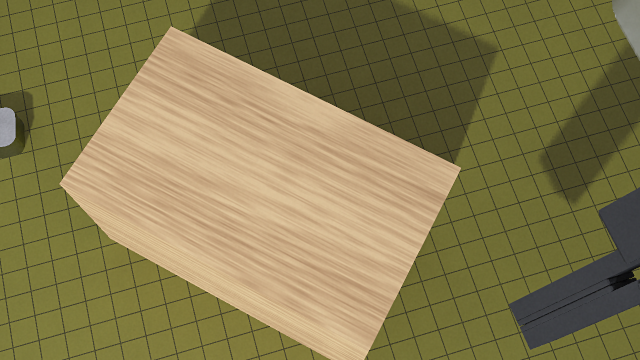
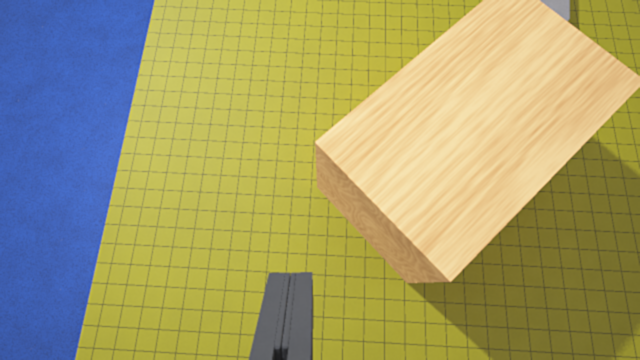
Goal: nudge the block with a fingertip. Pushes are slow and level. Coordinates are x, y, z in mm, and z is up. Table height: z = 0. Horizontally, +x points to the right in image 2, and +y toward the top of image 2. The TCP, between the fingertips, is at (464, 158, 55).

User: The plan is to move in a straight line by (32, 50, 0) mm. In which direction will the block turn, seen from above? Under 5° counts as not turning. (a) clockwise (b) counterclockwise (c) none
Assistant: a

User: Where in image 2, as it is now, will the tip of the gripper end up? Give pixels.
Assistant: (379, 148)

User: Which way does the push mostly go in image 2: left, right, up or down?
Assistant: up
